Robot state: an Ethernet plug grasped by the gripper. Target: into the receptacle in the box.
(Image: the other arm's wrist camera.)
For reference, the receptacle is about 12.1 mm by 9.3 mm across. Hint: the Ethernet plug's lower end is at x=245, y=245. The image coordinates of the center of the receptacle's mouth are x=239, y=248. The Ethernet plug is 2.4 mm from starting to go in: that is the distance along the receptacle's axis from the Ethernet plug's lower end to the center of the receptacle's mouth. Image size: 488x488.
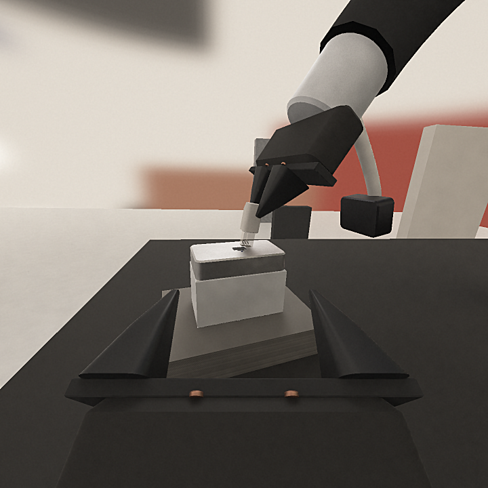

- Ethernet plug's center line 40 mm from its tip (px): x=254, y=205
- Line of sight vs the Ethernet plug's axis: 76°
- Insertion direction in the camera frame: [-0.03, 0.95, 0.31]
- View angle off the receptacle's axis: 71°
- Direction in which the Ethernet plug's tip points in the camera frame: [-0.19, 0.95, 0.24]
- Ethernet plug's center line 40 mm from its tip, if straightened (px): x=247, y=205
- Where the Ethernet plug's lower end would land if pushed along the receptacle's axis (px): x=245, y=248
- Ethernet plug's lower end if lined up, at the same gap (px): x=239, y=246
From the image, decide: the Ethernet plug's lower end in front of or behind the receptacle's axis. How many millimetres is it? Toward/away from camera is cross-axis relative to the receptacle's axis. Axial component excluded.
Can't tell exactly from this view: somewhere between 5.0 mm in front and 8.0 mm behind. I'd look again from closer, or from another side.
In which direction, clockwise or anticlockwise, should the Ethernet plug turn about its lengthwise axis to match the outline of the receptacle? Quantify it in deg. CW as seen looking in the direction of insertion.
Hard to tell from this view: somewhere between 8° clockwise and 33° anticlockwise. A closer look or another angle would help.
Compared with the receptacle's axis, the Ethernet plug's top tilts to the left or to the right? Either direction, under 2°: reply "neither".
Right
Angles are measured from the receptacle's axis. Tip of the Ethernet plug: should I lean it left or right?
Right.
